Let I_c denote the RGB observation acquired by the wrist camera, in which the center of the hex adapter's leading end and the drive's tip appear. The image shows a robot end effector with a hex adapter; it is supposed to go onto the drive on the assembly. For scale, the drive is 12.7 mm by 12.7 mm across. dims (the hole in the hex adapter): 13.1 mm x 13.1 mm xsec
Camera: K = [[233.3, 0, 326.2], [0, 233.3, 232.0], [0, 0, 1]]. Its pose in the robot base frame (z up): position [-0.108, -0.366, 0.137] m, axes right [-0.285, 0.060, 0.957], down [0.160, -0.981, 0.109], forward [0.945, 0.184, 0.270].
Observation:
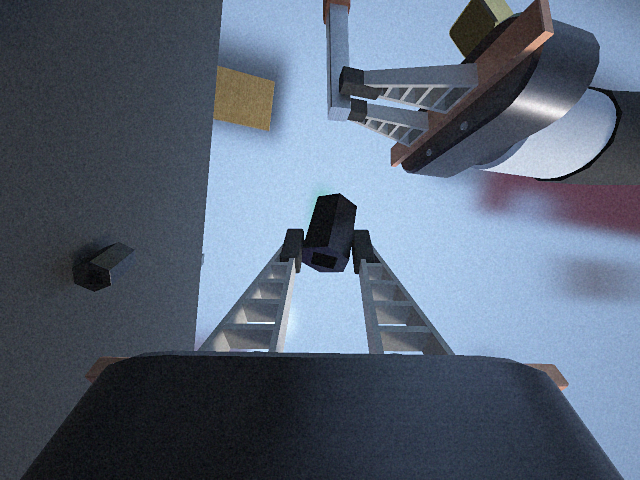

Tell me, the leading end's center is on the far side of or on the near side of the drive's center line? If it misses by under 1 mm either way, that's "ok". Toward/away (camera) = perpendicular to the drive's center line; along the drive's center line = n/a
Far side
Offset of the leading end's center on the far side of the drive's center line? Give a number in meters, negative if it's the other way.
0.0096
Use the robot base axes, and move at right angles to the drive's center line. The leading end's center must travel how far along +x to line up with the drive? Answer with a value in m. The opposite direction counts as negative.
-0.0102
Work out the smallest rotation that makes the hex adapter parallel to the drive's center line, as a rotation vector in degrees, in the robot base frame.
[-19, 2, 23]
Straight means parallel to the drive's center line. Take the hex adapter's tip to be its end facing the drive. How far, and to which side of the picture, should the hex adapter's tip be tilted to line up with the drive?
10° to the left
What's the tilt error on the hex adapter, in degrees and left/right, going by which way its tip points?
10° right
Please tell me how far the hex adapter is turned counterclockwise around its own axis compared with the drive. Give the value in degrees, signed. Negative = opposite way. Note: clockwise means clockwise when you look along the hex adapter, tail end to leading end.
3
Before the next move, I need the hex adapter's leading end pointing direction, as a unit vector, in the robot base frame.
[0.39, 0.89, 0.25]
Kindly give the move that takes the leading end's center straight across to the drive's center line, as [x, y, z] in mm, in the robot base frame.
[-10.2, 0.0, 0.1]
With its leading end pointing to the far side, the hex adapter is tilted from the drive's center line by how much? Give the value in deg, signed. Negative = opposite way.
29
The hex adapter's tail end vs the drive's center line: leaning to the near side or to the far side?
Near side
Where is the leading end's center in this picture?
(335,208)
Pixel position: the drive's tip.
(338,114)
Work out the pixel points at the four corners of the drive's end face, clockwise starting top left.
(330,106), (351,108), (346,121), (327,120)
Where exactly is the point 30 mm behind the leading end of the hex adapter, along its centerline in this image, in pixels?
(326,247)
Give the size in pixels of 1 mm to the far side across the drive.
1.0
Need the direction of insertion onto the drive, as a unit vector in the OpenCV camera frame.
[-0.01, -0.99, 0.16]
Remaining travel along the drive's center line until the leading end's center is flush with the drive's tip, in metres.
0.0584 m
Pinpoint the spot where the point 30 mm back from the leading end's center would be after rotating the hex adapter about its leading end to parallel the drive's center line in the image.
(336,256)
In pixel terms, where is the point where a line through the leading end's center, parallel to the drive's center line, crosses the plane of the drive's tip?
(333,124)
